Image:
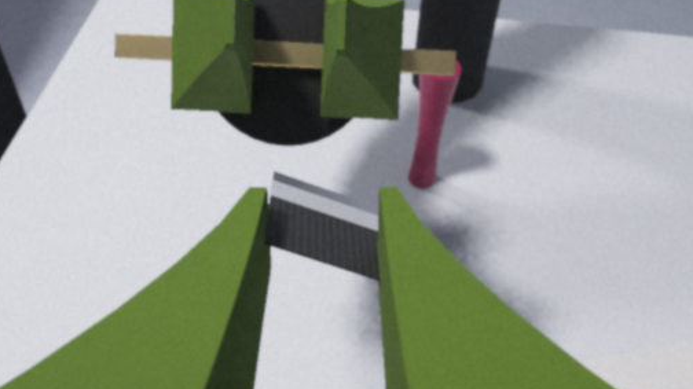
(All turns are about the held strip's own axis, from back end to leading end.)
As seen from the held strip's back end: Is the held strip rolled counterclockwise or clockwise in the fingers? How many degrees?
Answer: clockwise, 22 degrees
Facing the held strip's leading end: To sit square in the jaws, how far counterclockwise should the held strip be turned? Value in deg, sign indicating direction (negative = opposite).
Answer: -22
